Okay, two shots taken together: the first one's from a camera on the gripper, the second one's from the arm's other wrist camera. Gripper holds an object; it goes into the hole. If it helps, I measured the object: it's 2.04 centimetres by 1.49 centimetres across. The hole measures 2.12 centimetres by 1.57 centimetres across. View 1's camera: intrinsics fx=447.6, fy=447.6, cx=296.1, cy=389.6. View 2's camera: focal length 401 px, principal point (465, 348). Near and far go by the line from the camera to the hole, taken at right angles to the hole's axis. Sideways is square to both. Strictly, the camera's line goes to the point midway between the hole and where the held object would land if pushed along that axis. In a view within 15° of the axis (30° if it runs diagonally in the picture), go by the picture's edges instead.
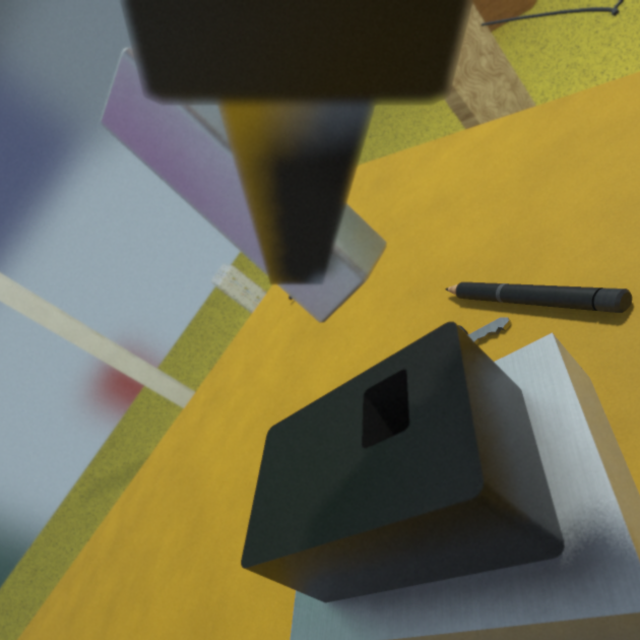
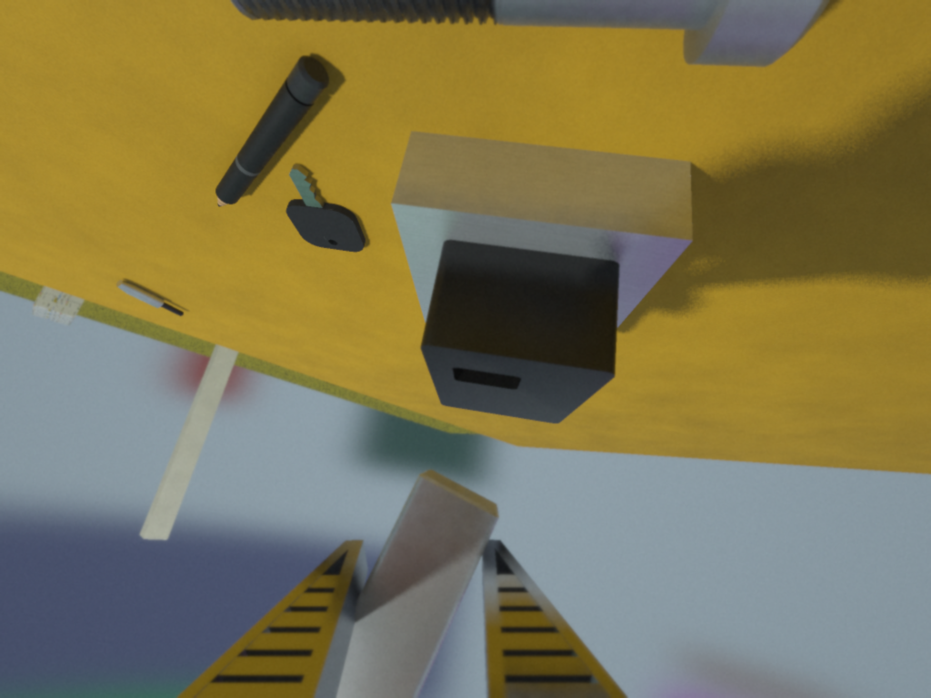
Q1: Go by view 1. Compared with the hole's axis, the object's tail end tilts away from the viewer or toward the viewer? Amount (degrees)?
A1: 19° away

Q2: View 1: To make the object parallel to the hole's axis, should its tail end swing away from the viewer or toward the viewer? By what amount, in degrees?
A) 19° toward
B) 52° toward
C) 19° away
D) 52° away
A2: A

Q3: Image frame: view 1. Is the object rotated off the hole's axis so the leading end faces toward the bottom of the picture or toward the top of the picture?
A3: Down

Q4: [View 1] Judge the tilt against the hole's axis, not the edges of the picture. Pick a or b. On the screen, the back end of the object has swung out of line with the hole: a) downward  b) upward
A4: b

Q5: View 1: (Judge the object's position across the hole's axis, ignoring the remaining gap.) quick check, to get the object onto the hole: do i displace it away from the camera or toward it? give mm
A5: away from the camera, 9.5 mm

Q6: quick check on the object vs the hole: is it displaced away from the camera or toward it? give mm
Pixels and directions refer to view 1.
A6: toward the camera, 9.5 mm

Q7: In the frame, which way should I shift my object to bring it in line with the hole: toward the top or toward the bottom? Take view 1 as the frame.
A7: bottom

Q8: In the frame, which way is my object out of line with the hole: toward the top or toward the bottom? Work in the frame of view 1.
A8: top

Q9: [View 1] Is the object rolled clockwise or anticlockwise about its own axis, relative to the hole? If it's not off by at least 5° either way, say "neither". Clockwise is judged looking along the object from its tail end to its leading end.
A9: neither

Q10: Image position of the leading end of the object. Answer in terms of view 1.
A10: (356, 283)

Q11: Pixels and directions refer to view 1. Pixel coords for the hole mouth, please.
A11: (384, 408)

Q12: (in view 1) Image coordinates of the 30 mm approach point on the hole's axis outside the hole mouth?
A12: (303, 346)

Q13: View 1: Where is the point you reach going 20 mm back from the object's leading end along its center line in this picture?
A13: (284, 216)

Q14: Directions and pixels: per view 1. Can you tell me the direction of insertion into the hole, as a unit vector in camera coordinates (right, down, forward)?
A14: [0.73, 0.51, 0.45]

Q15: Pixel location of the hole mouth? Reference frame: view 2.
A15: (486, 379)

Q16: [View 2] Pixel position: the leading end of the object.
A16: (461, 489)

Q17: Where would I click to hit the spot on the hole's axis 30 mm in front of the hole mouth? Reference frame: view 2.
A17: (471, 476)

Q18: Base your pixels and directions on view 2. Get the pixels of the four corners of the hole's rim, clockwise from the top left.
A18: (452, 366), (522, 377), (516, 390), (454, 380)

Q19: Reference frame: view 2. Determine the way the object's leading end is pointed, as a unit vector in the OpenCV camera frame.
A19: [0.44, -0.88, 0.17]

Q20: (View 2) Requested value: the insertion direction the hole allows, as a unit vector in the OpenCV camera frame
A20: [0.16, -0.93, 0.33]

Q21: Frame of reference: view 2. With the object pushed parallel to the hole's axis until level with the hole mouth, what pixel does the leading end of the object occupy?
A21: (482, 357)

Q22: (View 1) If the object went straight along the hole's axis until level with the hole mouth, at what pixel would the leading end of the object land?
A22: (450, 369)

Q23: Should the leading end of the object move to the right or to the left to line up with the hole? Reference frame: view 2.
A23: Right
